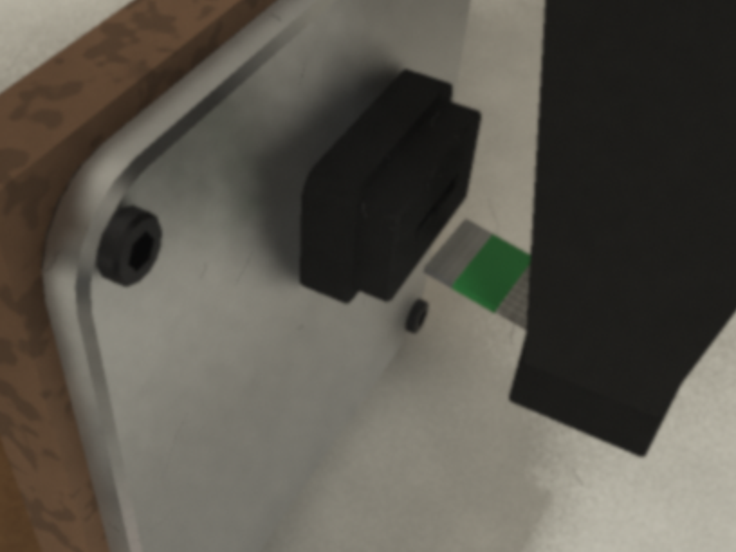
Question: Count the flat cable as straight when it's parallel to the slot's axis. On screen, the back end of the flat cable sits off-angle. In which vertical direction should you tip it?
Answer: Up
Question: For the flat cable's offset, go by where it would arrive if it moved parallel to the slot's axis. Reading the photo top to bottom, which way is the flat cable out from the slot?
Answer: Toward the bottom
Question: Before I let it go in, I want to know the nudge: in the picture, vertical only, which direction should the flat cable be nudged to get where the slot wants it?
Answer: Up
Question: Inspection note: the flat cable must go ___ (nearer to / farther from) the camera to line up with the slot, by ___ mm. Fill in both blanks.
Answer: Nearer to, 3.5 mm
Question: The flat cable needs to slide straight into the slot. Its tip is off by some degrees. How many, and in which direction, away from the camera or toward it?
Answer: 4 degrees, toward the camera.
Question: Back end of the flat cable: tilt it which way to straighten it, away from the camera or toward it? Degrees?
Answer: Toward the camera, 4°
